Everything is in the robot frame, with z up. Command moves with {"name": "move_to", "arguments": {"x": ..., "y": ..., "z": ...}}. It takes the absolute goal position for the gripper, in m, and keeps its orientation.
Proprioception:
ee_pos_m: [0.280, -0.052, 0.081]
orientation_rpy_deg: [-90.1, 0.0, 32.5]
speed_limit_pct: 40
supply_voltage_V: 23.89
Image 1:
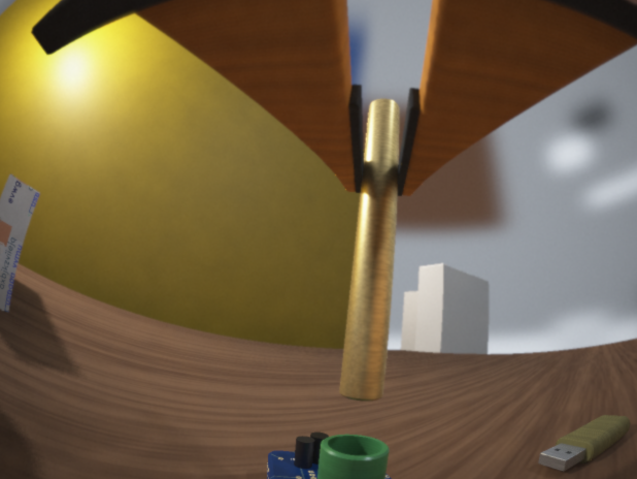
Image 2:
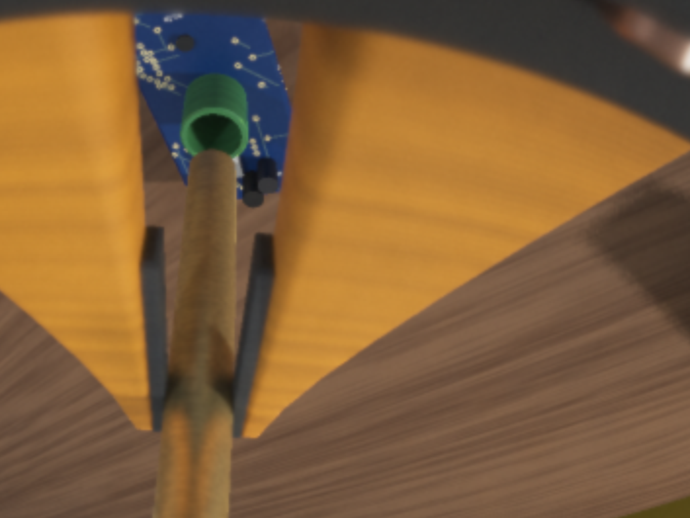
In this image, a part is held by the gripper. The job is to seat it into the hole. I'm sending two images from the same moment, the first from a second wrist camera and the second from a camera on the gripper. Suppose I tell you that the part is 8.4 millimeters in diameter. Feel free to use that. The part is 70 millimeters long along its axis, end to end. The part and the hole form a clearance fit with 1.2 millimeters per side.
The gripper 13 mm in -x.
{"name": "move_to", "arguments": {"x": 0.267, "y": -0.052, "z": 0.081}}
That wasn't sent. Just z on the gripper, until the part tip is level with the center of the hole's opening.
{"name": "move_to", "arguments": {"x": 0.280, "y": -0.052, "z": 0.070}}
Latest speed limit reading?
40%
